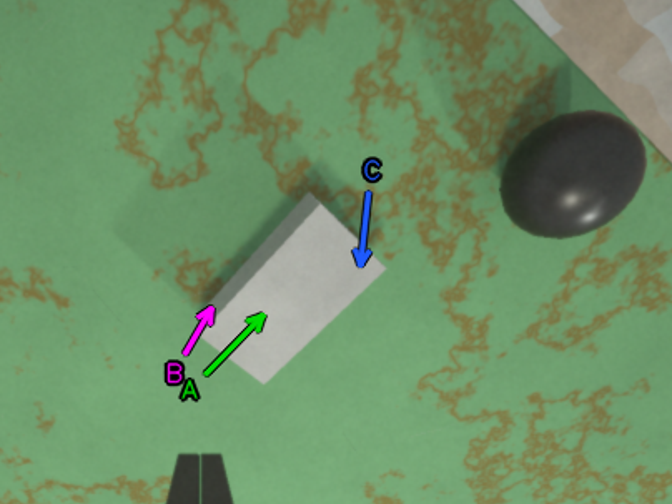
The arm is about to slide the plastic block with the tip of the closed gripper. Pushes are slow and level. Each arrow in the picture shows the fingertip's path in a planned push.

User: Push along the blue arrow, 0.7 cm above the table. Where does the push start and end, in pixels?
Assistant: From (368, 193) to (360, 264)

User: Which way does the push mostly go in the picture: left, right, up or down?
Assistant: down

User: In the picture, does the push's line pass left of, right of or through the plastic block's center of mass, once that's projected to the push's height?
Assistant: Right of it

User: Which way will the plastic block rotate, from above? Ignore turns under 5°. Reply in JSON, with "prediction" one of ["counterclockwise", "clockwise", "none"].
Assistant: {"prediction": "clockwise"}
